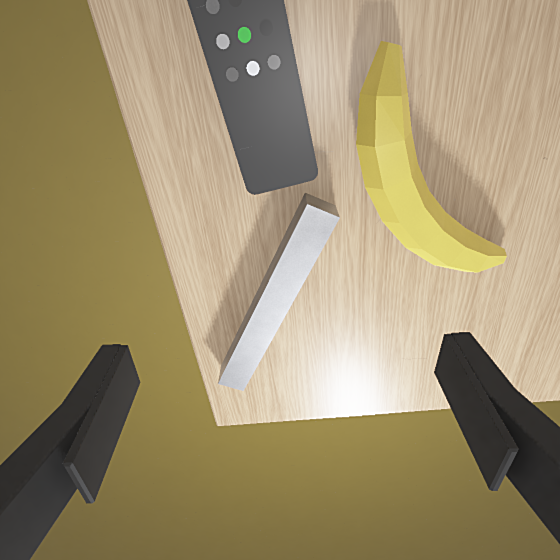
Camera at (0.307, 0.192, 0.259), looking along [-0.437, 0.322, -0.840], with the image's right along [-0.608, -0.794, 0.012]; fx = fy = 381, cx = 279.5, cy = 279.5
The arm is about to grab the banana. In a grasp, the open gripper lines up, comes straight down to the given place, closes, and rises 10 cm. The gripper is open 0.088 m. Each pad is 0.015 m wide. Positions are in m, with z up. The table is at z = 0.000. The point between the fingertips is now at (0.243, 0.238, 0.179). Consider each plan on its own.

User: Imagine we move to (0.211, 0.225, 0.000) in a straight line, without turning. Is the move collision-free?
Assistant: No

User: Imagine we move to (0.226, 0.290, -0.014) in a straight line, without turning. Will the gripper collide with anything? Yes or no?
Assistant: Yes
